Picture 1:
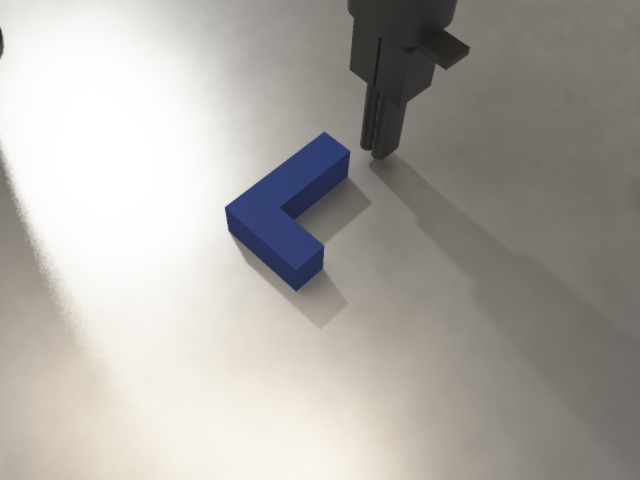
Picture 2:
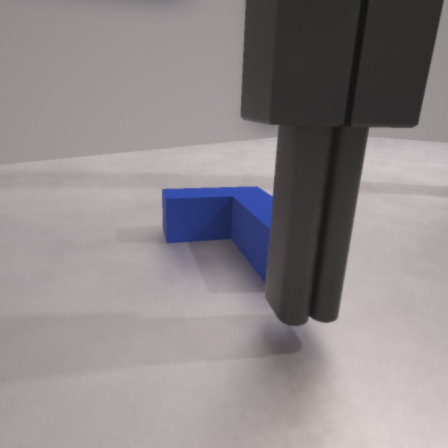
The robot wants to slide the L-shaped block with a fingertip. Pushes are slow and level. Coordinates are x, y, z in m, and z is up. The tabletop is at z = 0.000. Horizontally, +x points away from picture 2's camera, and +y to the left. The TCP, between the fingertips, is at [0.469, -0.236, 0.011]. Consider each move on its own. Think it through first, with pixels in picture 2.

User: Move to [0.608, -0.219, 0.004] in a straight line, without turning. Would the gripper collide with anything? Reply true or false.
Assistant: Path of the gripper's tip: [299, 306] to [237, 212]
Height above the table: 0.011 m to 0.004 m
After 0.019 m, a finger hits the L-shaped block at [290, 233].
Answer: true

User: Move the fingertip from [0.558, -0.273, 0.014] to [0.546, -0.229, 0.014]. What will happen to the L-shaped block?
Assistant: Center of mass: [240, 223]
Path: [330, 224] to [260, 228]
Looking along the push, its line passes 0.010 m left of the center of mass.
Pushing on the left turns it clockwise.
Answer: It slides, and turns clockwise by about 10° (seen from above).

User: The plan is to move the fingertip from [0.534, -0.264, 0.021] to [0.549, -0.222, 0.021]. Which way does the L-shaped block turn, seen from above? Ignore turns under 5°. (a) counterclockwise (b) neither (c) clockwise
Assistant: Center of mass: [240, 223]
Path: [328, 225] to [249, 214]
Looking along the push, its line passes 0.003 m left of the center of mass.
The fingertip meets that side 35° from head-on, so it slides along it, and the force ends up left of the center of mass.
That turns it clockwise.
Answer: c

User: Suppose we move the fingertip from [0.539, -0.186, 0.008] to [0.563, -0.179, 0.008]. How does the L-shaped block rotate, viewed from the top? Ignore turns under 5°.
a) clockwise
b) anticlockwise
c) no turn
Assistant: Center of mass: [240, 223]
Path: [184, 240] to [177, 225]
Looking along the push, its line passes 0.035 m left of the center of mass.
Pushing on the left turns it clockwise.
Answer: a

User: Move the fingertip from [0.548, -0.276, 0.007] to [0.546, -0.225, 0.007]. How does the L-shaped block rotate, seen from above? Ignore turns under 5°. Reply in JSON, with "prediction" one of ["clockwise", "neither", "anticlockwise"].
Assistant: Center of mass: [240, 223]
Path: [337, 241] to [253, 240]
Looking along the push, its line passes 0.008 m left of the center of mass.
Pushing on the left turns it clockwise.
Answer: {"prediction": "clockwise"}
